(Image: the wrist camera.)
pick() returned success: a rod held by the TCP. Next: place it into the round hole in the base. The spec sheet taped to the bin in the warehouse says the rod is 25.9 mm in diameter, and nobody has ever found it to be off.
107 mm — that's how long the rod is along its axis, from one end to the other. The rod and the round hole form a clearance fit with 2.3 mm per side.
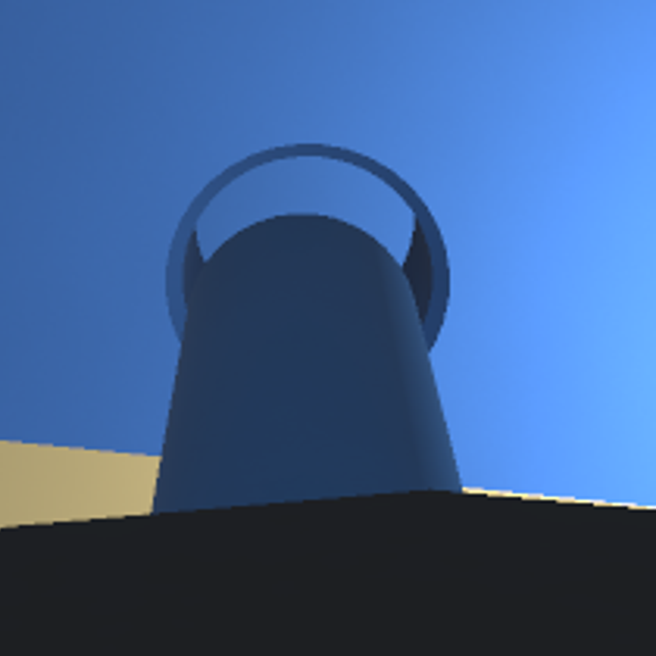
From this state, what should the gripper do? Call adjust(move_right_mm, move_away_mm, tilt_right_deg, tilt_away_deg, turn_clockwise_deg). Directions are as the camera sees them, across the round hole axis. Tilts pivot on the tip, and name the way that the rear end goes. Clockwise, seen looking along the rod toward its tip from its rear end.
adjust(0.9, -0.5, 0, 0, 0)

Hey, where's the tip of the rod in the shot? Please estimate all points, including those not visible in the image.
(301, 320)

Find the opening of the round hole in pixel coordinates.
(307, 283)

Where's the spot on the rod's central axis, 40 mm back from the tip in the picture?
(306, 452)

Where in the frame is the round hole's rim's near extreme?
(302, 160)

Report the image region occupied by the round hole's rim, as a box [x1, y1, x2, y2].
[181, 159, 433, 404]

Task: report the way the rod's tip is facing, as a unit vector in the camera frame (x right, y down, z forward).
[0.00, -0.15, 0.99]

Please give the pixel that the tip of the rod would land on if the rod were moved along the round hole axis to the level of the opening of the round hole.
(300, 287)

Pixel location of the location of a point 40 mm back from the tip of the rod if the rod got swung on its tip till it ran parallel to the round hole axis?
(306, 450)

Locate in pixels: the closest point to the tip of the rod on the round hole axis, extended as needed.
(309, 316)

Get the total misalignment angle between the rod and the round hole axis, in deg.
0°
